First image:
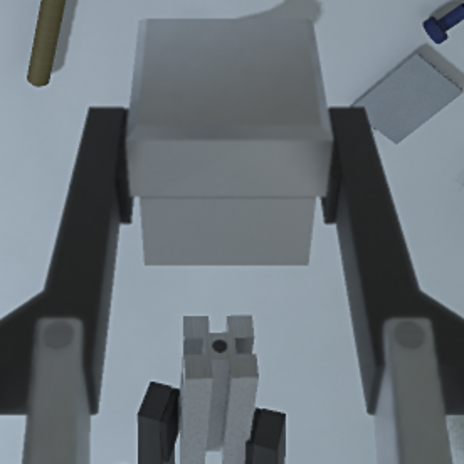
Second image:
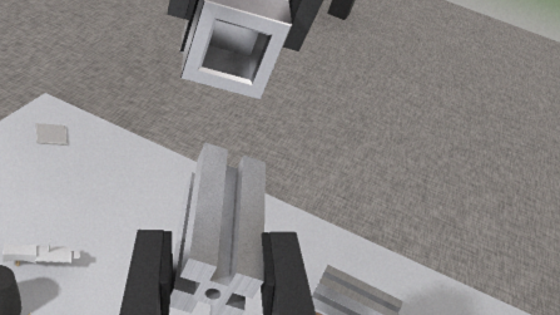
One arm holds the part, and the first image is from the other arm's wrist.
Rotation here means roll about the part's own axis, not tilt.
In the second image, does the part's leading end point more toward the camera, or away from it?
Away
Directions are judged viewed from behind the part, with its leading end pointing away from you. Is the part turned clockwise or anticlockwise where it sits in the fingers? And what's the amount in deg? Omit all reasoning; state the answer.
Clockwise, 19 deg
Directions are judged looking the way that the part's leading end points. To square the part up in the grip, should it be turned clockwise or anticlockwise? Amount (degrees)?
Anticlockwise, 19 deg
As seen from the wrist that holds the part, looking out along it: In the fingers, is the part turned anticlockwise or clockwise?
Clockwise
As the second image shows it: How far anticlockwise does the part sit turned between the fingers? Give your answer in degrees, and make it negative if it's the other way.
-19
